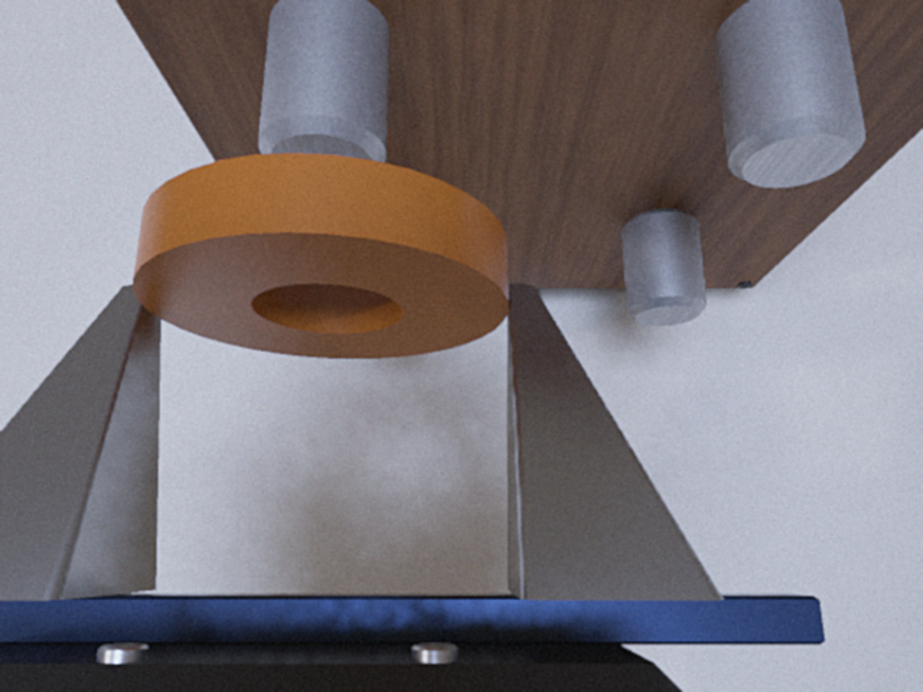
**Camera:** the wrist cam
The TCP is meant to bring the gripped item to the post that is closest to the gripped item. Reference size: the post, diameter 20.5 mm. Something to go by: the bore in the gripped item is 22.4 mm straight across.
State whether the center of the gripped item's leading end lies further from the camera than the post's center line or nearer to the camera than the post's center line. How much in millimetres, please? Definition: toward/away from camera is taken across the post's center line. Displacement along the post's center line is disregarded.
2.2 mm nearer
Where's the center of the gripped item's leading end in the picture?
[332, 246]
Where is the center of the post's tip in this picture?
[322, 162]
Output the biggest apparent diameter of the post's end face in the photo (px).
103
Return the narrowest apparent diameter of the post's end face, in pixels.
52
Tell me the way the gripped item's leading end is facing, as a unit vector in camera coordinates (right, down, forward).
[0.00, -0.96, 0.29]
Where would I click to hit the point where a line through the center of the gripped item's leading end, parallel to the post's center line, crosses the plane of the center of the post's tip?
[337, 157]
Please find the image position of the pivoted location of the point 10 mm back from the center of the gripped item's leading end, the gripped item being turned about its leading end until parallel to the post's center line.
[328, 308]
